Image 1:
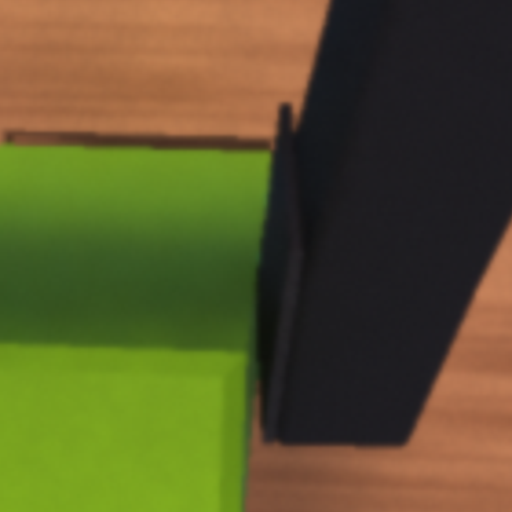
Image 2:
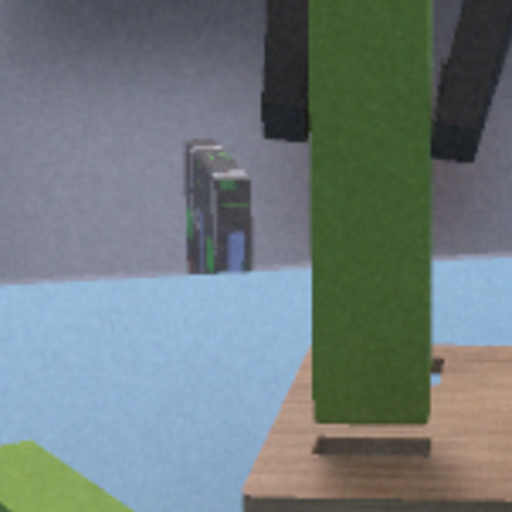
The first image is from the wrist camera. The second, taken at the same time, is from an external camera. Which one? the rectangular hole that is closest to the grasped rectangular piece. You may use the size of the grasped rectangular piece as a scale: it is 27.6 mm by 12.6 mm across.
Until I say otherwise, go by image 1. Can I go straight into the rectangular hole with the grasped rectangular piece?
Yes. It's lined up and straight, so slide it straight in.
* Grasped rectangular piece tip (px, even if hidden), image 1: (133, 209)
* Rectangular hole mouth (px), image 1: (137, 200)
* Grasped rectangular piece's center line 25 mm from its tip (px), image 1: (112, 246)
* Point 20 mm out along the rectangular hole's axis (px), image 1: (122, 226)
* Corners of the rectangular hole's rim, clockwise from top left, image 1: (6, 135), (272, 142), (268, 264), (5, 256)
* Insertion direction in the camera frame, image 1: [0.10, -0.21, 0.97]
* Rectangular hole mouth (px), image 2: (372, 446)
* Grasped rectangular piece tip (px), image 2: (373, 418)
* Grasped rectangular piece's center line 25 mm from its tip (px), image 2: (372, 318)
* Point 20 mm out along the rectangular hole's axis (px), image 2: (372, 367)
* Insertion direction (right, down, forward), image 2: [-0.01, 0.98, 0.21]
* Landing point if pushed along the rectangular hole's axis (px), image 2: (373, 446)
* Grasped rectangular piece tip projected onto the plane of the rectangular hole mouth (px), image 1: (138, 200)
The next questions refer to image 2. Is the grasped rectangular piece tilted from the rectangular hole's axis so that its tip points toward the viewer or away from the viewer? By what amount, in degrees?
0°
